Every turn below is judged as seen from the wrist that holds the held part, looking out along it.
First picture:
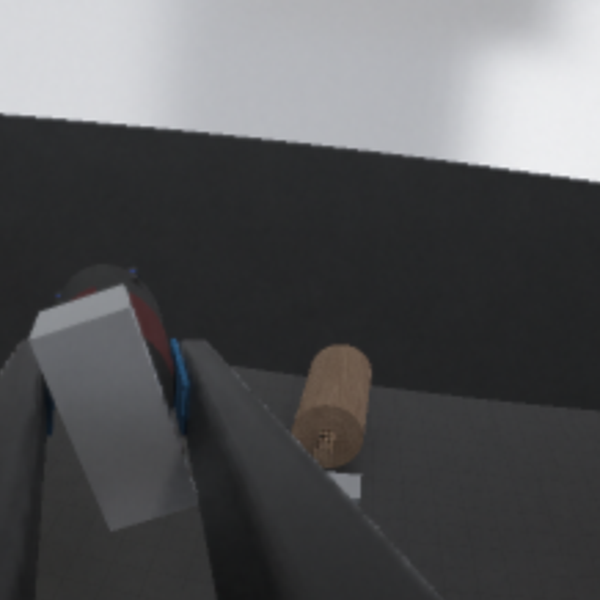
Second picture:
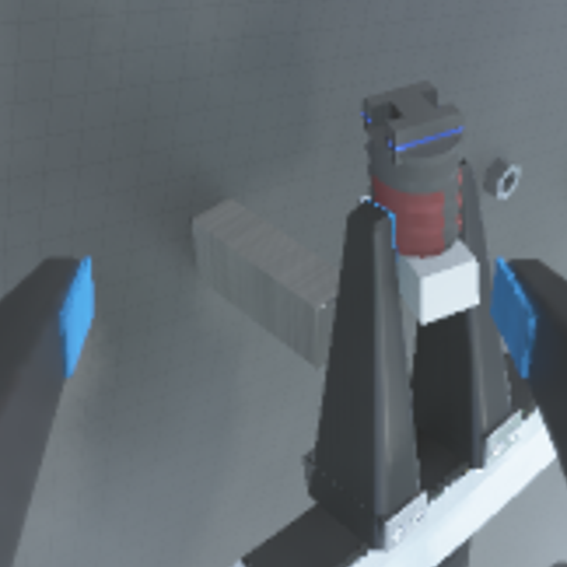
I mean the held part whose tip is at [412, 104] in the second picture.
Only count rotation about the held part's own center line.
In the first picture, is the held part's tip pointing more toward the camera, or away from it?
away

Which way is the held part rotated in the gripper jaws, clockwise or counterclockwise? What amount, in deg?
20 degrees counterclockwise
